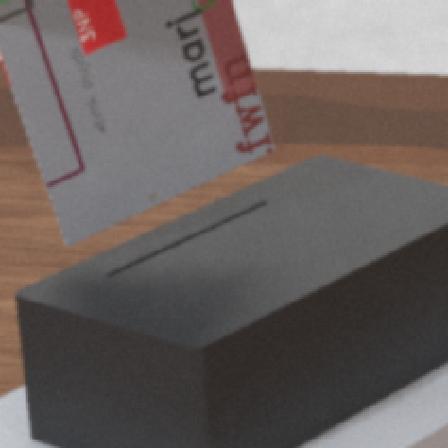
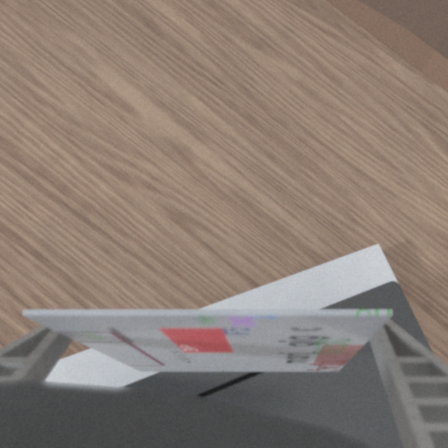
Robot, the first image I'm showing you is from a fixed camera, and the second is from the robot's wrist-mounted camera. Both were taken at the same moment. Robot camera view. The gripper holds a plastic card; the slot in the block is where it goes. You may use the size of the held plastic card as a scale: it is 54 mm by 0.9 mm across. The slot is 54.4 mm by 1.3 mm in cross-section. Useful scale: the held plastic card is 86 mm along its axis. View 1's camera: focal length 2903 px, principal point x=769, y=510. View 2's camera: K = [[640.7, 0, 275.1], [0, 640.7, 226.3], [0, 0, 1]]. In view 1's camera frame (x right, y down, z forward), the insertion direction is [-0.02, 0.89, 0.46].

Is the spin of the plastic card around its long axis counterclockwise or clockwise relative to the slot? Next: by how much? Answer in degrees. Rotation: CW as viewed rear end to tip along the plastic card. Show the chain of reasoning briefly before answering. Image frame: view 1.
Across its tip, its midline runs from x=72, y=244 to x=269, y=152
Matched to the slot, that would run from x=100, y=258 to x=241, y=139
So it's rolled about 24° clockwise
Final answer: Clockwise, 24°
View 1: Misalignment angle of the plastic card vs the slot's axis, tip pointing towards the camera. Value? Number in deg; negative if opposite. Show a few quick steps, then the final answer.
If it were straight, the plastic card would be seen about 69° from end-on
It's seen about 60° from end-on
Its rear end leans 69 - 60 = 9° towards the camera, so its tip points away from the camera
Final answer: -9
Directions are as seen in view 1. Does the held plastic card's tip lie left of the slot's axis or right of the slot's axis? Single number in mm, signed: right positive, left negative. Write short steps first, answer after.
Tip at x=172, y=197, slot at x=188, y=237
Gap along the axis ≈ 10.5 mm
Pushed straight in, it lands at x=175, y=239
Its miss has a component of 13.0 px left
Scale that way ≈ 4.39 px/mm
Offset = 13.0 / 4.39 = 3.0 mm
Final answer: -3.0
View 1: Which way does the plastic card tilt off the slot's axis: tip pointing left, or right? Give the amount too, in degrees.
Right, 11°
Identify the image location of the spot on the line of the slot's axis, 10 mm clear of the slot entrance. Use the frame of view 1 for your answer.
x=185, y=197
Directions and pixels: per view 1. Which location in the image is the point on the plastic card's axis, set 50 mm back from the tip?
x=112, y=7
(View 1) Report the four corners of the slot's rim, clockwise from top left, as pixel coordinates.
x=108, y=273, x=260, y=202, x=264, y=204, x=112, y=274
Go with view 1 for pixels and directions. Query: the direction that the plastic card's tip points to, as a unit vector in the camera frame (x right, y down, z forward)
[0.13, 0.77, 0.63]
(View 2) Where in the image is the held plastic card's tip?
x=239, y=370
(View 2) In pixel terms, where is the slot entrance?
x=242, y=378
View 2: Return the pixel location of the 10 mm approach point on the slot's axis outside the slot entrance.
x=249, y=371
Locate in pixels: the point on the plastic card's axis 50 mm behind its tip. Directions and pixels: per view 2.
x=225, y=345
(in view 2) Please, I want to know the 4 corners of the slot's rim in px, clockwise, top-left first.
x=155, y=411, x=319, y=343, x=321, y=347, x=157, y=416
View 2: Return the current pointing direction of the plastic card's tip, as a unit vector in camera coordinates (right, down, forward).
[0.00, 0.31, 0.95]
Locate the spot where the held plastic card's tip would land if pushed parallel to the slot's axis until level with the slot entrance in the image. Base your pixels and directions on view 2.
x=232, y=376
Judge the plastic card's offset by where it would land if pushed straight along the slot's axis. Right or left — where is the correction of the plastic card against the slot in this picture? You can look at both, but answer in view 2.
Right
